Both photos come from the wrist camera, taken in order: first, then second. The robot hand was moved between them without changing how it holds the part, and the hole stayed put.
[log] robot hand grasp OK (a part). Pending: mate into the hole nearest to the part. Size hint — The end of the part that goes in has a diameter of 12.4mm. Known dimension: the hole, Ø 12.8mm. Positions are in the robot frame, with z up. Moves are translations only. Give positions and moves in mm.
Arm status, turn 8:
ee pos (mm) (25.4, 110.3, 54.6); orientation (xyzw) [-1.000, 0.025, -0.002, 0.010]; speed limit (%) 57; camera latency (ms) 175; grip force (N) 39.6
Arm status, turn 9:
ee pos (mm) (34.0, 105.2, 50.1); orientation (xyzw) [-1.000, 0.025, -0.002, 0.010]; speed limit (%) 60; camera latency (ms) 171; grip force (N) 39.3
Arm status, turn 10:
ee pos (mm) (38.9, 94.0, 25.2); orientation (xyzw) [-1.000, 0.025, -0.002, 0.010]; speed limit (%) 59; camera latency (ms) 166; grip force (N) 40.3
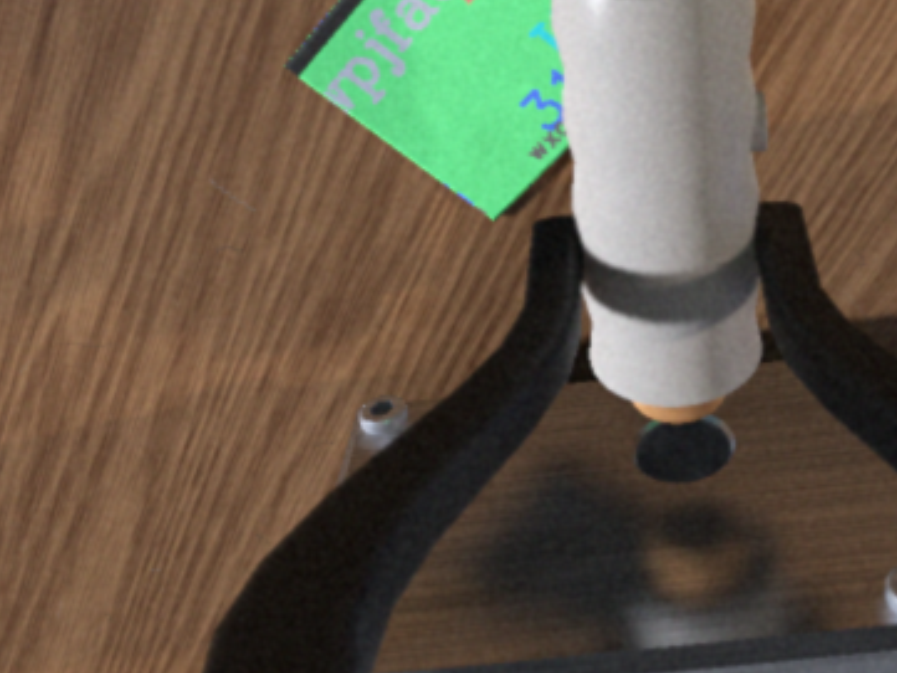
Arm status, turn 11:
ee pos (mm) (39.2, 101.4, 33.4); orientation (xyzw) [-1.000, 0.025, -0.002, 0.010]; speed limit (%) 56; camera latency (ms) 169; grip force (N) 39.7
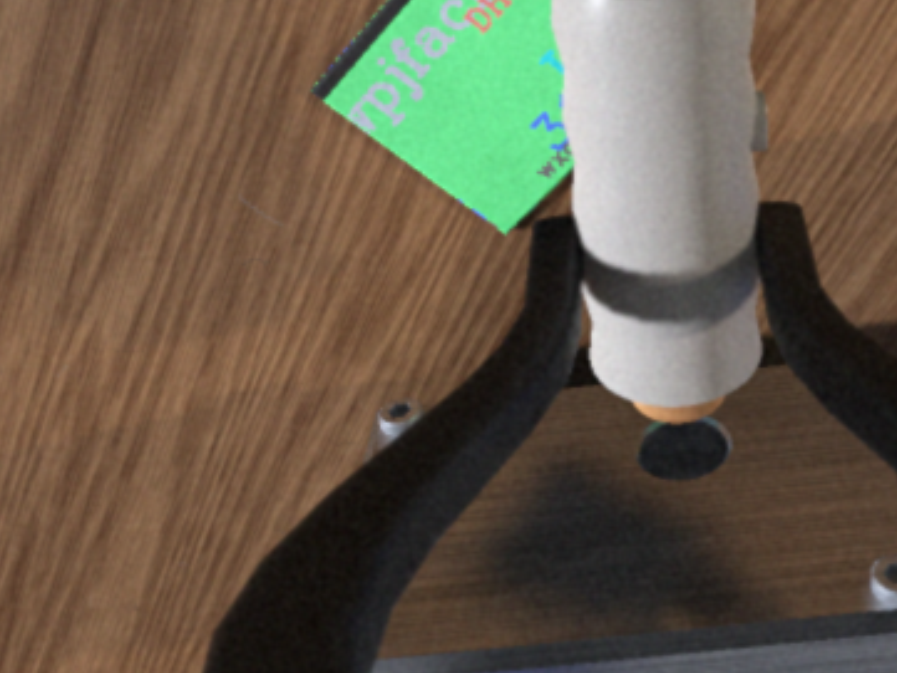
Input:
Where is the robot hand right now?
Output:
(39.2, 101.4, 33.4)

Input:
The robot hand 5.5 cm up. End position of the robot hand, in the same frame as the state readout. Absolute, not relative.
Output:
(39.2, 101.4, 88.4)
